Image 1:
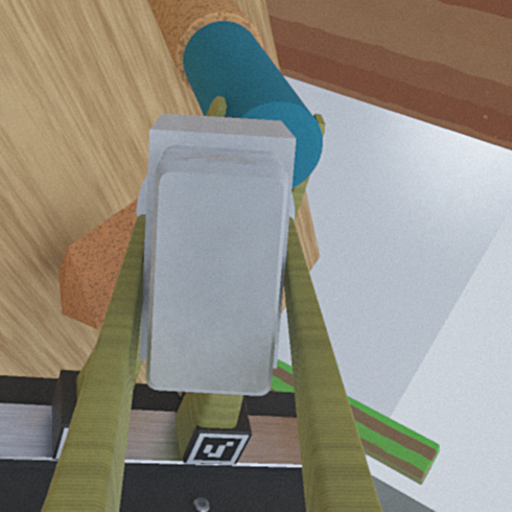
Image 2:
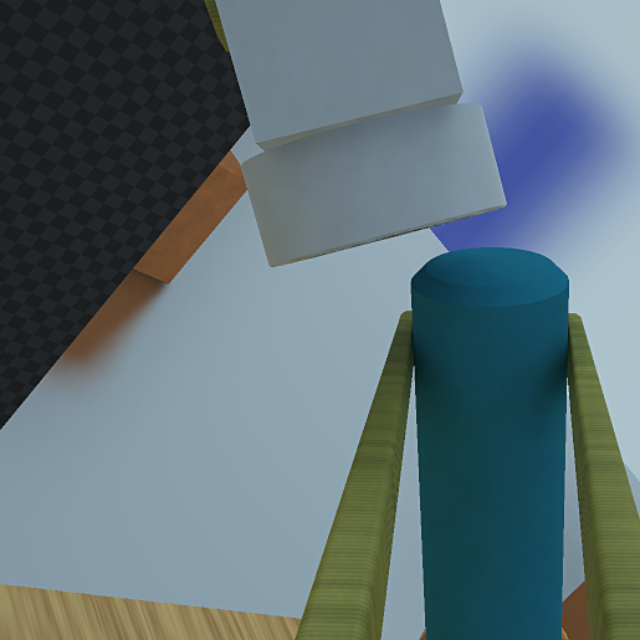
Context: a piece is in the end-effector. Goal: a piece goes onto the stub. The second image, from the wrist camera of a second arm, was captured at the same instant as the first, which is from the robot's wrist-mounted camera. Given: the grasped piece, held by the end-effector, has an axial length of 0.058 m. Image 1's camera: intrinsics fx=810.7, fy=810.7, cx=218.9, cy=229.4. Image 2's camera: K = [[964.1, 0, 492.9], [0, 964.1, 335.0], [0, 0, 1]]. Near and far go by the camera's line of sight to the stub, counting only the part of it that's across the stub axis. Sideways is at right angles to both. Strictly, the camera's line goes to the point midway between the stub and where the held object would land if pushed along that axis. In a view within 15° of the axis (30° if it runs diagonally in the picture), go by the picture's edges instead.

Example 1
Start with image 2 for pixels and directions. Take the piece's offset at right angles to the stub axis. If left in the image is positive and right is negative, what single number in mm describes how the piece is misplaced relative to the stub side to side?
+12.6 mm
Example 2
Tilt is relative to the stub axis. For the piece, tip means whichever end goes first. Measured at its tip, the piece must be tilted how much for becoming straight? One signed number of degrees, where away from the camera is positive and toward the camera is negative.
+15.7°
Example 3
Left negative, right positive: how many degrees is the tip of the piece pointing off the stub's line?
13.1°
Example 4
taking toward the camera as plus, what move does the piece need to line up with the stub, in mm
-9.1 mm
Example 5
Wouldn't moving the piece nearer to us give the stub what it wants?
No
